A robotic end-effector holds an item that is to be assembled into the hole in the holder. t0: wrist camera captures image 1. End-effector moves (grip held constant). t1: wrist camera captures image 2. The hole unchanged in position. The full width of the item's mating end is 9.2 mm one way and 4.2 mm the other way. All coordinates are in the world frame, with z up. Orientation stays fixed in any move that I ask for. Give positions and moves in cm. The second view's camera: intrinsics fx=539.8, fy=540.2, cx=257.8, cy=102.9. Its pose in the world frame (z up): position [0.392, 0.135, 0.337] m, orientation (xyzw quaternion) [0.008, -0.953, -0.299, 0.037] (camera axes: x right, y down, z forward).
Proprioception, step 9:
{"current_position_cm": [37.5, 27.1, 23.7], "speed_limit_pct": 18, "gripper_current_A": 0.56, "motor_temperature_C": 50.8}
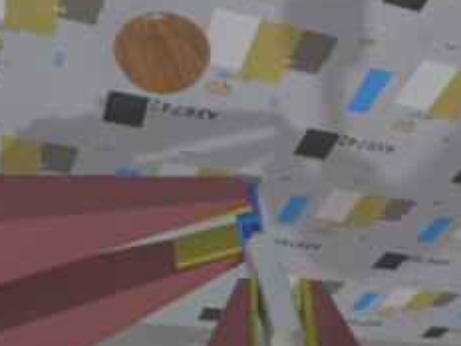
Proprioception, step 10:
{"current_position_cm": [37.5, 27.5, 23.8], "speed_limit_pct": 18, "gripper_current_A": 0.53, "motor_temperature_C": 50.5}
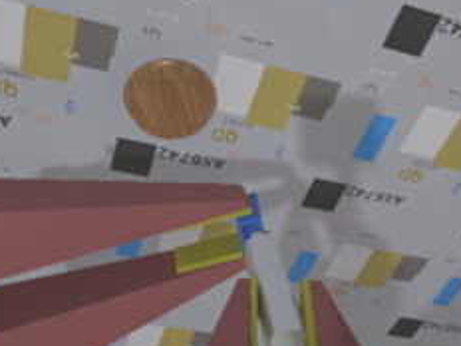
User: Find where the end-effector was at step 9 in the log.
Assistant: [37.5, 27.1, 23.7]
